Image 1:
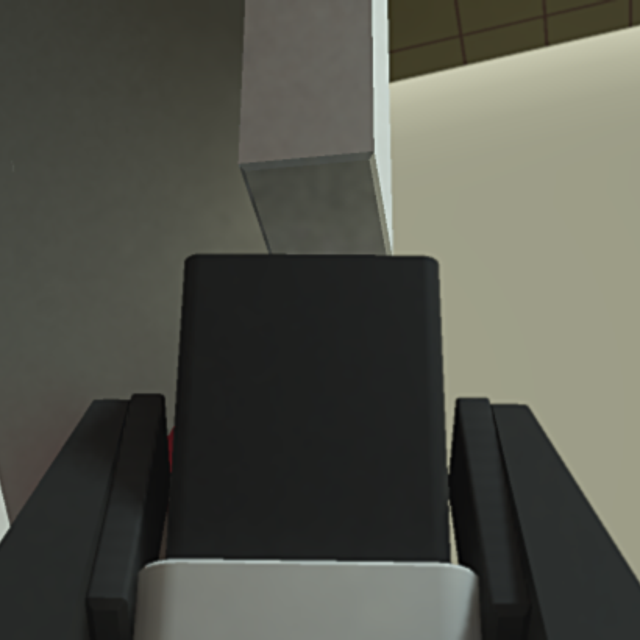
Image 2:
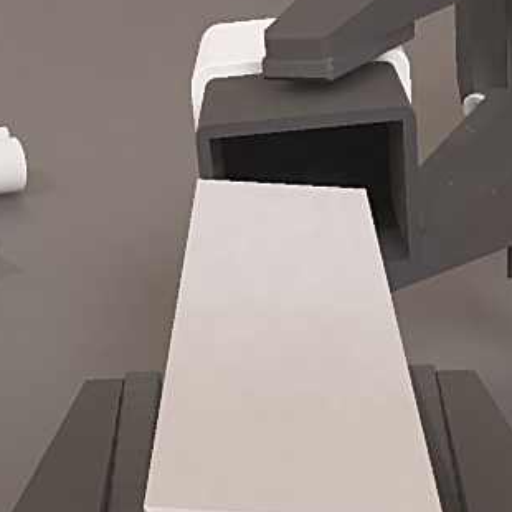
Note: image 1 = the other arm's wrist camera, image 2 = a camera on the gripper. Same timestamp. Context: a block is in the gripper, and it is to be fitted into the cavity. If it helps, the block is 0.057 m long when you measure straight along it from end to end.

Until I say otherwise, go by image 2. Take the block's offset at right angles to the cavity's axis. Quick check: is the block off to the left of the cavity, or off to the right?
It's off to the left.
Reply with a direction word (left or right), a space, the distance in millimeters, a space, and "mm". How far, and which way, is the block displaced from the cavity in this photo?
left 3.4 mm
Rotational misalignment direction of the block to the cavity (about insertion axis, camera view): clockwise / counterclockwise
clockwise
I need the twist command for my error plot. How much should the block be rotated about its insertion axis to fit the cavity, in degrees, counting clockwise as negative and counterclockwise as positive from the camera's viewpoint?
9°
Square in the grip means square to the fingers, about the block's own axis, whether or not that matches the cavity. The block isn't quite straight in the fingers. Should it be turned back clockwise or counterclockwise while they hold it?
It should be turned back counterclockwise, 5 degrees.
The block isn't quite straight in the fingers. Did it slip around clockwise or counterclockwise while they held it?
It slipped around clockwise, 5 degrees.
